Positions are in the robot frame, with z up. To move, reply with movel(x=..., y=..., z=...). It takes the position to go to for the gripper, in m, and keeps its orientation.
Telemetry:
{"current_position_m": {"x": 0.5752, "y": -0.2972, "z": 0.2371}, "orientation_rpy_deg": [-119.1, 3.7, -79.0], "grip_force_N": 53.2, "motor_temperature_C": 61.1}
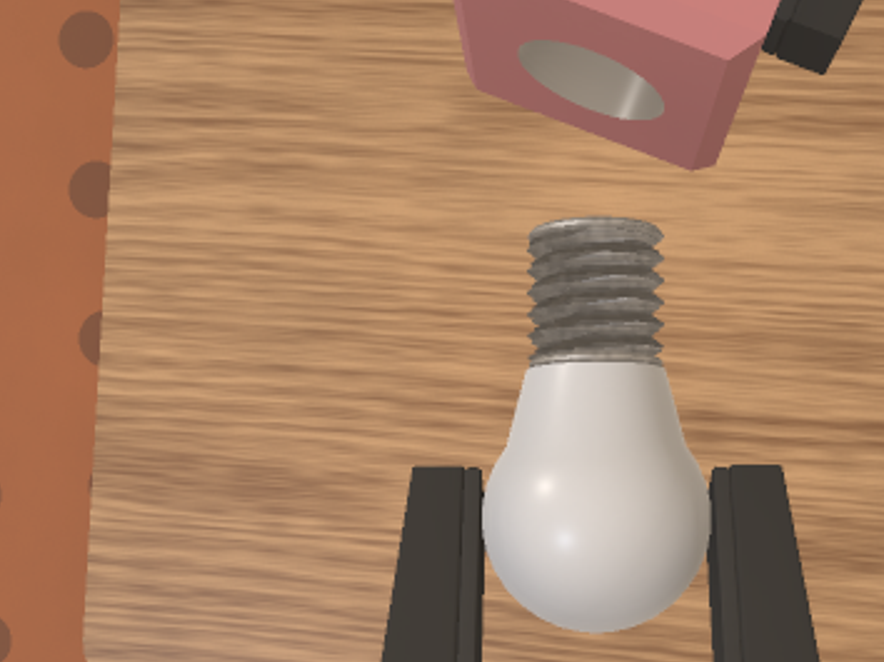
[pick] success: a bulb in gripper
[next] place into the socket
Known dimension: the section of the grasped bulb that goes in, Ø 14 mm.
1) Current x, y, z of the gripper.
{"x": 0.5752, "y": -0.2972, "z": 0.2371}
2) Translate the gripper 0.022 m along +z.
movel(x=0.5752, y=-0.2972, z=0.2591)
